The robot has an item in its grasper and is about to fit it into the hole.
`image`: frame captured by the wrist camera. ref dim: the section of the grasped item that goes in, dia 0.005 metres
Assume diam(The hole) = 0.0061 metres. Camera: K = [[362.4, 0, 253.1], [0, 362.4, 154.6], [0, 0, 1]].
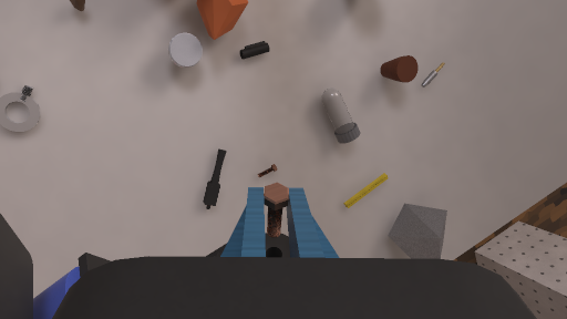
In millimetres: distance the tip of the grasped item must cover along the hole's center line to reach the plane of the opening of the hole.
7 mm
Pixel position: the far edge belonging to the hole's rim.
(274, 246)
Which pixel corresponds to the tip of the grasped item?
(273, 232)
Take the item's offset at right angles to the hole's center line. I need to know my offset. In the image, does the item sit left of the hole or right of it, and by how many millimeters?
Left of it, 1 mm
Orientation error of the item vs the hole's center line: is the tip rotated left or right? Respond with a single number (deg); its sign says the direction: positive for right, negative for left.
0.0
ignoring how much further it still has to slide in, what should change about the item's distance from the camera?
make it closer
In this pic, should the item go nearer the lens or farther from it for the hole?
Nearer
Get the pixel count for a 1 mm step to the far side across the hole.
2.5
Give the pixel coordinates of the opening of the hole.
(273, 254)
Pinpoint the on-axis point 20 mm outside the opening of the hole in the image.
(276, 222)
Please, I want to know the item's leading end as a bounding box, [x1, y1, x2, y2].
[267, 226, 280, 238]
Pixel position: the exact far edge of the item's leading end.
(274, 226)
